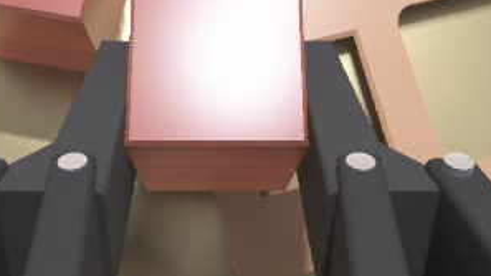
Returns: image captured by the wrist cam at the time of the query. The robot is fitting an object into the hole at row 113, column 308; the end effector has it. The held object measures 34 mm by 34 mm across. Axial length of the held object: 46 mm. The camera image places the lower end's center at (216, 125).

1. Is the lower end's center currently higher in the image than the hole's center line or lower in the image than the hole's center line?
lower
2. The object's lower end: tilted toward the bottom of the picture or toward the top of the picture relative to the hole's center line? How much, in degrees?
5° down
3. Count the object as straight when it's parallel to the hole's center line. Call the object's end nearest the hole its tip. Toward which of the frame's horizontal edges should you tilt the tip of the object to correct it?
Toward the top edge
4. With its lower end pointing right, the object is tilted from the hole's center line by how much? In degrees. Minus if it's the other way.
2
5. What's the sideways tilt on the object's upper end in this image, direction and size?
Left, 2°
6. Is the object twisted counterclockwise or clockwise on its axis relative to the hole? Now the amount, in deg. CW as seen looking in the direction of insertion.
14° clockwise
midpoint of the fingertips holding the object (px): (216, 84)
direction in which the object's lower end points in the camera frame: [0.00, 0.31, 0.95]
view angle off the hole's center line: 16°
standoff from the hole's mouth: 1.06 cm
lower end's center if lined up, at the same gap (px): (315, 104)
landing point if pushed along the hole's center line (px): (215, 133)
